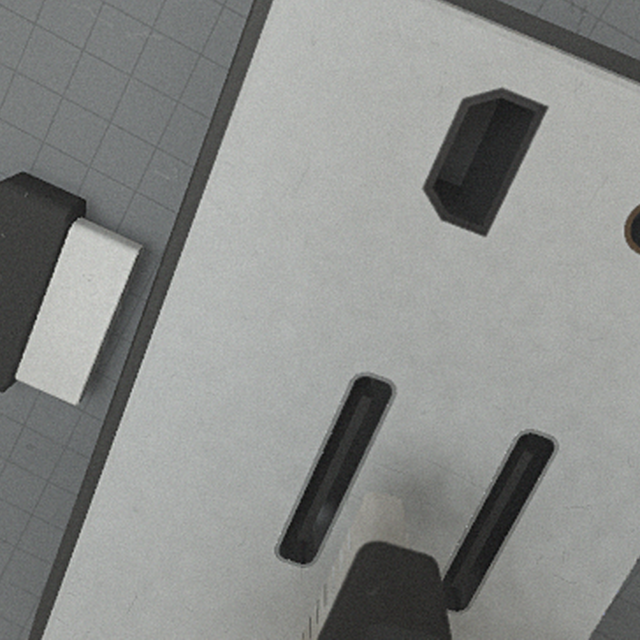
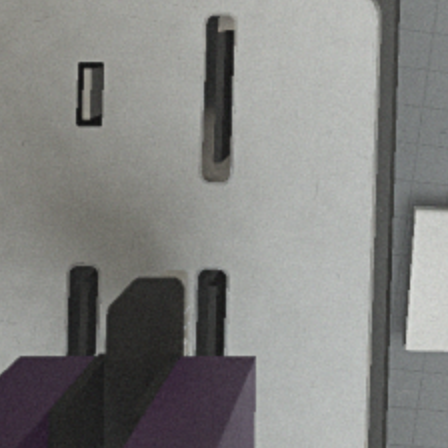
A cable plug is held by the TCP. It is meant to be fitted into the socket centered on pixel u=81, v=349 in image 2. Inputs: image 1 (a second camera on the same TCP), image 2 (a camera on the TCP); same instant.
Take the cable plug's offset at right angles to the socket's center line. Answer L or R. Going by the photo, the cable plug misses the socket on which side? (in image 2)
R
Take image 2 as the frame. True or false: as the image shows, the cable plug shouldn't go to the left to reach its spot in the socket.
False
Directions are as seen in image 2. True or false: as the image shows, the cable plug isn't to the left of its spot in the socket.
True
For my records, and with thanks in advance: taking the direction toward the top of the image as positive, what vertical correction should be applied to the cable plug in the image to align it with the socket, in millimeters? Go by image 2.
-4 mm
